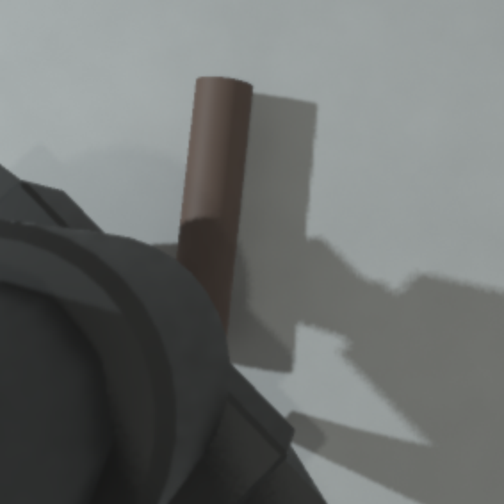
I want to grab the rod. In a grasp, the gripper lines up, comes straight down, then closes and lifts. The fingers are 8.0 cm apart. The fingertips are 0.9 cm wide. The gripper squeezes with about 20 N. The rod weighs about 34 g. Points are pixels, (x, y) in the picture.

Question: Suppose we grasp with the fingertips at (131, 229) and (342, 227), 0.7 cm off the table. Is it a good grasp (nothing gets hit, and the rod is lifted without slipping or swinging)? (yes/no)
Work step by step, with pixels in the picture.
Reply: Way in: clear.
The fingers overlap it by 1.5 cm from their tips.
Width at the pads: 2.0 cm
Once gripped, the pads press on it head-on.
Weight: about 34 g
Center of mass: (210, 216), 0.5 cm horizontally from the middle of where it's gripped
The pads can hold that.
Answer: yes
